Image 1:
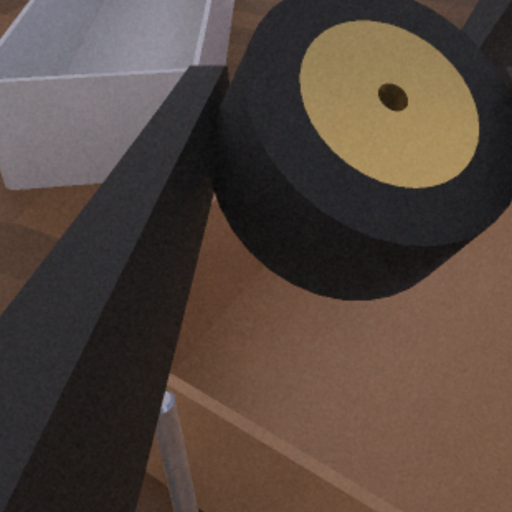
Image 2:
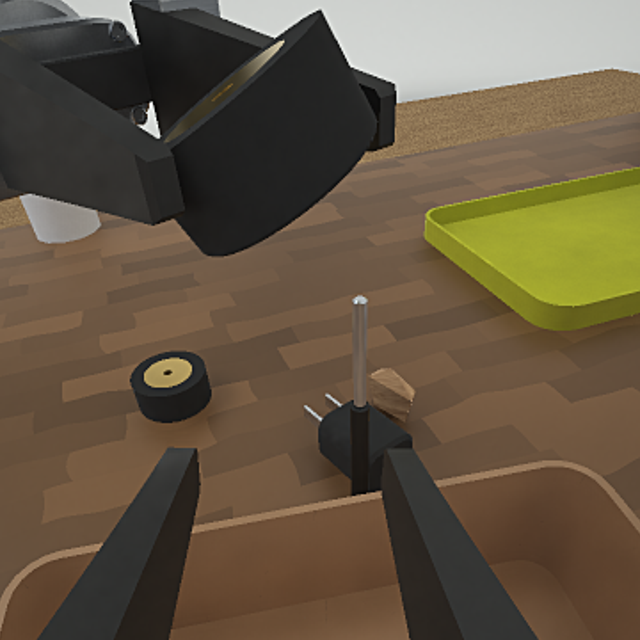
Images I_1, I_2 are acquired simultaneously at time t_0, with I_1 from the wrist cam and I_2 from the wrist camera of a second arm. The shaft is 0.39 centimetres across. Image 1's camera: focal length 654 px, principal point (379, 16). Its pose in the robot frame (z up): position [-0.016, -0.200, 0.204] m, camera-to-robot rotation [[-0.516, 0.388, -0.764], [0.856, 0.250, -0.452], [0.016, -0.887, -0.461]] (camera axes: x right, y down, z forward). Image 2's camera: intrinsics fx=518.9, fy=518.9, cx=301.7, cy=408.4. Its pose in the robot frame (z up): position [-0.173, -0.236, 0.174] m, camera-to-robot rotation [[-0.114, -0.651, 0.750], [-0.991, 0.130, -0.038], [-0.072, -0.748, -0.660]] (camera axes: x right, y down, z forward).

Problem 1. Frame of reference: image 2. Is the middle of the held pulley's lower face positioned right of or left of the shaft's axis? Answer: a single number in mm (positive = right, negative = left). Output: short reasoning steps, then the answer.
Bottom at (285, 187), shaft at (359, 298)
Gap along the axis ≈ 38.2 mm
Pushed straight on, it lands at (301, 358)
Its miss has a component of 60.8 px left
Scale that way ≈ 4.05 px/mm
Offset = 60.8 / 4.05 = 15.0 mm
Final answer: -15.0
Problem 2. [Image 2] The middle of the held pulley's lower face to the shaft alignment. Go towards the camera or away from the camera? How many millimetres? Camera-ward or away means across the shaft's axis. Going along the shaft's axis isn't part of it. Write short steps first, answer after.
Image 2: bottom at (285, 187), shaft at (359, 298)
Image 1: bottom at (340, 165), shaft at (161, 399)
Let g be the gap along the axis, d the offset away from image 2's camera, and s the offset to the right in image 2
s ≈ -15.0 mm
In image 2 it looks 20.0 mm out along the axis: 0.87 g + 0.49 d + 0.03 s = 20.0
In image 1 it looks 29.7 mm across the axis (right is positive): -0.92 d - 0.4 s = 29.7
Solving: g = 38.0 mm, d = -25.8 mm
Final answer: 25.8 mm away
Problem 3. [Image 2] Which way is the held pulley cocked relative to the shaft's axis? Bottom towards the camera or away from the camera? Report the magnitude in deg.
1 deg away
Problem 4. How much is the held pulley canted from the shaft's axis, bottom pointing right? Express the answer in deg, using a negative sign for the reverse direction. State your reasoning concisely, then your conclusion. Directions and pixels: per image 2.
Bottom at (285, 187)
10 mm back along its center line: (252, 137)
If it were straight, that would be at (280, 126)
The difference has a component of 28.8 px left
At about 5.87 px/mm, that's 28.8 / 5.87 = 4.9 mm
Its rear end leans asin(4.9 / 10) = 29° that way, so its bottom points right
Final answer: 29
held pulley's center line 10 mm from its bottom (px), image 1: (368, 129)
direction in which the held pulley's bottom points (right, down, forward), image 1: [-0.40, 0.63, 0.66]
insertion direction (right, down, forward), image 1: [-0.02, 0.89, 0.46]
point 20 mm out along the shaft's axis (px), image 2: (360, 224)
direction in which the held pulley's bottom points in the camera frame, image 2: [0.55, 0.62, 0.55]
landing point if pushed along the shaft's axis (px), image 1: (343, 340)
